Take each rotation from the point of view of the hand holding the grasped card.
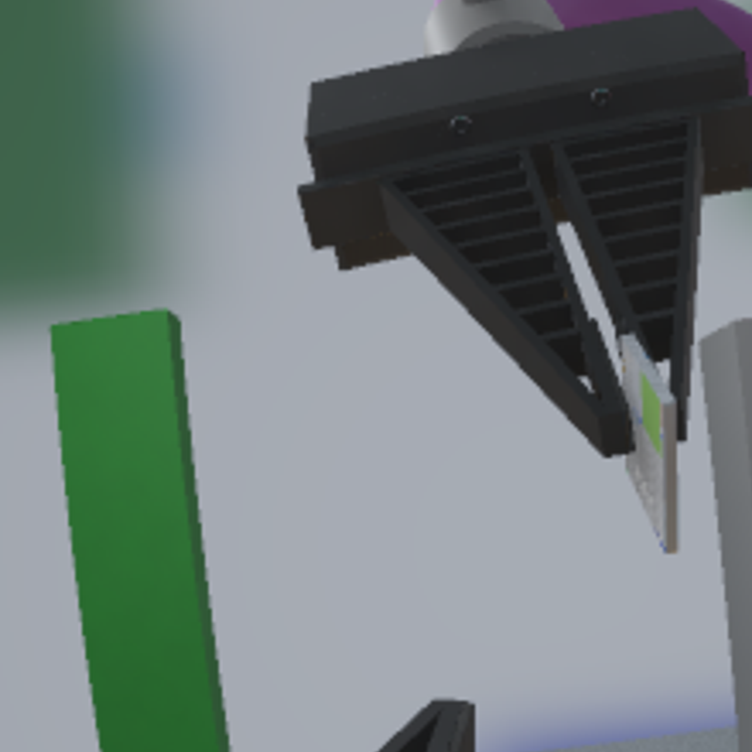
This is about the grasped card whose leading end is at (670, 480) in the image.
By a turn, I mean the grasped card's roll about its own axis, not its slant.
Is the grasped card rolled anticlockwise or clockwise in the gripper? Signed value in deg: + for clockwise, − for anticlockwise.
-7

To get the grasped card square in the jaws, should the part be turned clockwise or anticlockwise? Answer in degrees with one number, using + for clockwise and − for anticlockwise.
7
